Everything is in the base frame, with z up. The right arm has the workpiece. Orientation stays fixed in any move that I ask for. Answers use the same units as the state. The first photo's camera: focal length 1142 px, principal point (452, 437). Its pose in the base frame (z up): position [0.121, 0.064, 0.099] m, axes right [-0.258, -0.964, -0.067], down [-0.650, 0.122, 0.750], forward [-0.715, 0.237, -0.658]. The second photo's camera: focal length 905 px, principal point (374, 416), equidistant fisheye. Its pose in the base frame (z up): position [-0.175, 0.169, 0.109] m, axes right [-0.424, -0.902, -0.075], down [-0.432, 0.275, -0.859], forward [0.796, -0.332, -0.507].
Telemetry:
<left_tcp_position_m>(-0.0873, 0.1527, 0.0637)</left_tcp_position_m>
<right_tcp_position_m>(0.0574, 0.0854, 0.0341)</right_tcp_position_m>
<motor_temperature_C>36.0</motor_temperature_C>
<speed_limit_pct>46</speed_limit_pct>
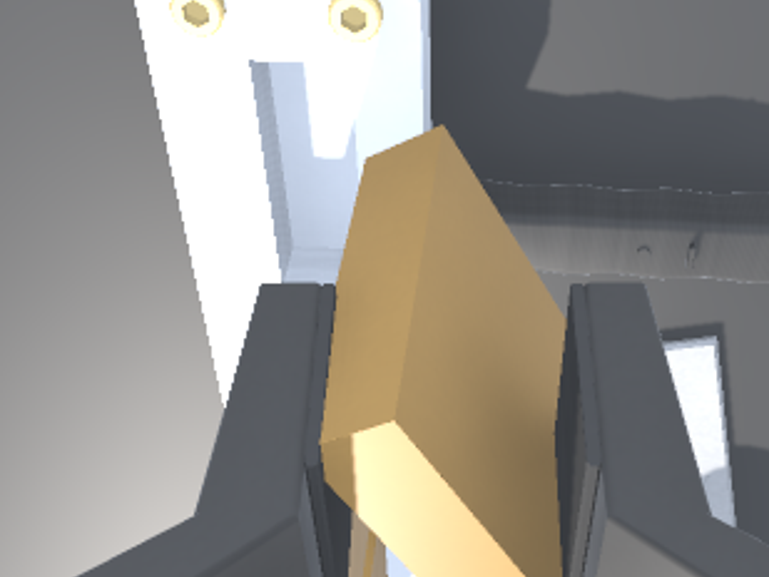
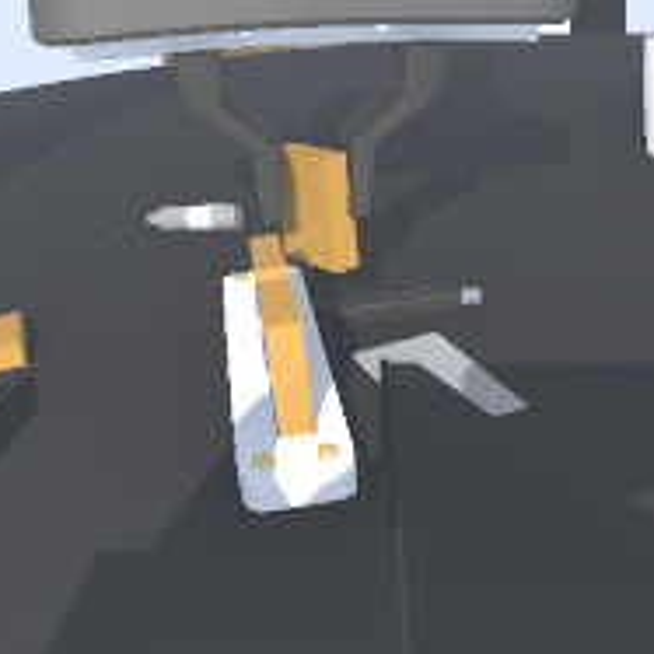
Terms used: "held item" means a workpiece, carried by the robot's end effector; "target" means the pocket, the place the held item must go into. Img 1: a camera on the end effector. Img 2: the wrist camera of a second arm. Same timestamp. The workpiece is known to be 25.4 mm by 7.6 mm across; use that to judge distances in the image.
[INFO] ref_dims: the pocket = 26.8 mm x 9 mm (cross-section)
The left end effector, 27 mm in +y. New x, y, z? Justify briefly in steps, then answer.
Now at (-0.0873, 0.1527, 0.0637)
Move by (0.0000, 0.0270, 0.0000)
x: -0.0873 + 0.0000 = -0.0873
y: 0.1527 + 0.0270 = 0.1797
z: 0.0637 + 0.0000 = 0.0637
So: (-0.0873, 0.1797, 0.0637)
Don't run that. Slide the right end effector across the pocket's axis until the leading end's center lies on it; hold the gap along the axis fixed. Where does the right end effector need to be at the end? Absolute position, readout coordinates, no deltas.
(0.0610, 0.1013, 0.0341)
